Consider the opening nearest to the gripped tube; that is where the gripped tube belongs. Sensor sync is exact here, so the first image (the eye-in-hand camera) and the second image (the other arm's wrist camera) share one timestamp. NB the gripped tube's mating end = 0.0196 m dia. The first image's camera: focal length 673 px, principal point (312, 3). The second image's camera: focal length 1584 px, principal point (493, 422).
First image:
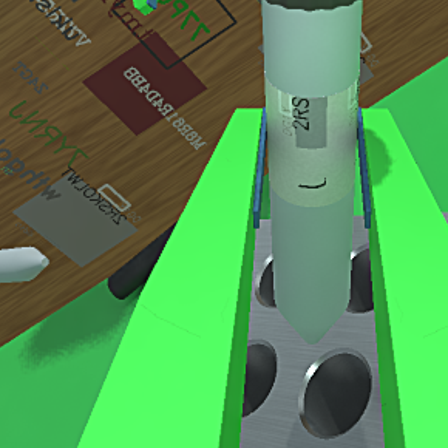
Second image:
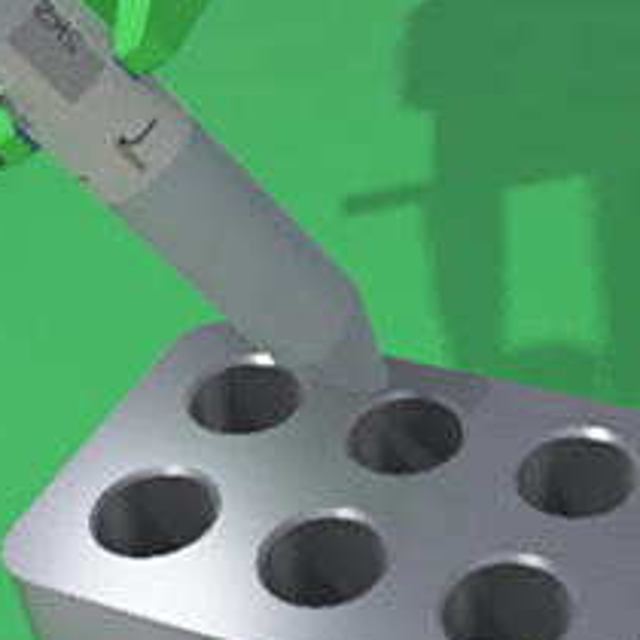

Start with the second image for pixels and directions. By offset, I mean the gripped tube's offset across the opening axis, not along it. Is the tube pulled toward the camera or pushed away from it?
pulled

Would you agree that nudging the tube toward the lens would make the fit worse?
Yes

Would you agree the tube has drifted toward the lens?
Yes

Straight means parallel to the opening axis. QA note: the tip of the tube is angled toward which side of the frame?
Right

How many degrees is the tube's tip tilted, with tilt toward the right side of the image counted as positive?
32°

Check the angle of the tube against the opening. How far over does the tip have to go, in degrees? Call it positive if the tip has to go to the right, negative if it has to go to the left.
-32°

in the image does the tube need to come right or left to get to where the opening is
right
